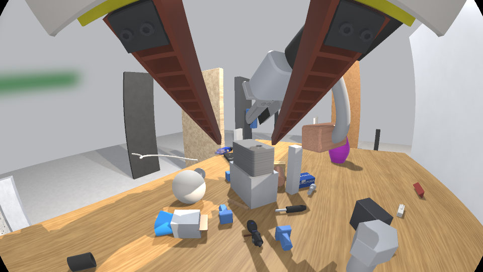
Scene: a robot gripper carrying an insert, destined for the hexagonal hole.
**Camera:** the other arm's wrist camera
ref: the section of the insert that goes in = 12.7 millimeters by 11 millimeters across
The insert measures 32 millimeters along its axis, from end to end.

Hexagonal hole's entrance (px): (258, 145)
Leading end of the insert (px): (253, 128)
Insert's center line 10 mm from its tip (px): (253, 121)
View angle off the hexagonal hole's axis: 76.4 deg
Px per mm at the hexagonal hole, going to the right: 0.6
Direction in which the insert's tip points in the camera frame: [-0.01, 0.99, 0.14]
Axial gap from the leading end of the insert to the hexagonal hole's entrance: 27.5 mm
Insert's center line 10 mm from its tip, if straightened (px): (253, 121)
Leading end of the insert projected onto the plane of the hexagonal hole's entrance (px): (253, 144)
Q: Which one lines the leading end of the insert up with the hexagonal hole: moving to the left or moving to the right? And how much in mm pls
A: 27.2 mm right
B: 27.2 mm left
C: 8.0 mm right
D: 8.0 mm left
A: C
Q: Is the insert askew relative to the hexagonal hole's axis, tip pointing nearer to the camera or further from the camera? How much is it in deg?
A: Hard to tell from this view: probably between 29.0 deg nearer and 2.0 deg further. I'd look again from closer, or from another side.
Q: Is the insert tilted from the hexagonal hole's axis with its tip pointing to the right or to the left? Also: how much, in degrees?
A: Hard to tell from this view: probably between 13.0 deg left and 18.0 deg right. I'd look again from closer, or from another side.
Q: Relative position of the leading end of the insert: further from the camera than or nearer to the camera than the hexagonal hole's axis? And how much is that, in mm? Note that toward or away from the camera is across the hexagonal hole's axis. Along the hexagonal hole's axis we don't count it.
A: Unclear from this view: probably between 14.0 mm nearer and 15.0 mm further. I'd look again from closer, or from another side.
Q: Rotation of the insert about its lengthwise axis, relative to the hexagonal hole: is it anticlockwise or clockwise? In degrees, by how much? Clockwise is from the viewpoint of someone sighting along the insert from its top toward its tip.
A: Unclear from this view: probably between 5.0 deg anticlockwise and 66.0 deg anticlockwise. A closer look or another angle would help.
